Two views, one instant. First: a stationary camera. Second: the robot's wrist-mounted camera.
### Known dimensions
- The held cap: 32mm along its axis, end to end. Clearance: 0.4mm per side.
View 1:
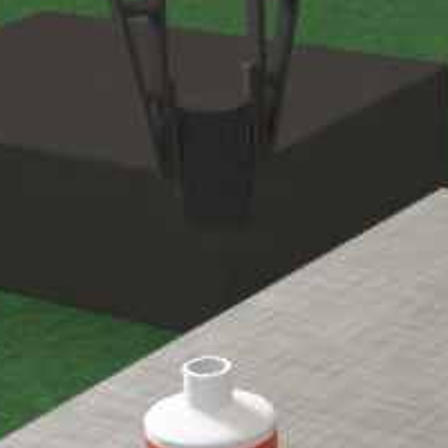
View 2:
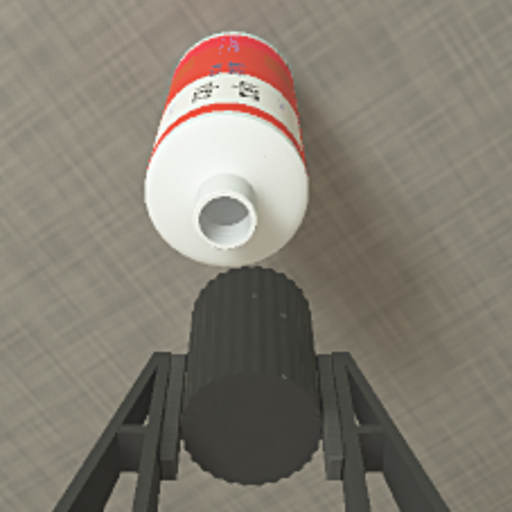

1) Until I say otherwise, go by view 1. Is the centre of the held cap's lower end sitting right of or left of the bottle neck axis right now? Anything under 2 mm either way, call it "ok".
Right
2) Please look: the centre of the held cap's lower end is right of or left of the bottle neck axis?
Right
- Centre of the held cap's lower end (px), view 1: [217, 218]
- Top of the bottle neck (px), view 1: [207, 366]
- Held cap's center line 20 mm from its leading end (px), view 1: [213, 145]
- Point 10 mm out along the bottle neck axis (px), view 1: [205, 331]
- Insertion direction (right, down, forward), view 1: [0.07, 0.93, 0.37]
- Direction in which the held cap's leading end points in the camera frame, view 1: [0.07, 0.93, 0.37]
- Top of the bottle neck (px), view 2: [224, 220]
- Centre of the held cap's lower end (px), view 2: [251, 318]
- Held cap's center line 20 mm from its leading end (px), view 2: [251, 384]
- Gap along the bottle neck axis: 0.0408 m
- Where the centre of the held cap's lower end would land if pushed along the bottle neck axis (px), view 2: [251, 220]
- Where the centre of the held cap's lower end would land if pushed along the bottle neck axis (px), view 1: [225, 362]
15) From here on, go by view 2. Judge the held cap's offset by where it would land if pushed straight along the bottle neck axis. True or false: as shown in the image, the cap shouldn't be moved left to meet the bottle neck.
False
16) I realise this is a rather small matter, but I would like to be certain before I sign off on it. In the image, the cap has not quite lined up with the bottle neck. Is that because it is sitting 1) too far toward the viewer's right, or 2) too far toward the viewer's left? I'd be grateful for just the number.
1
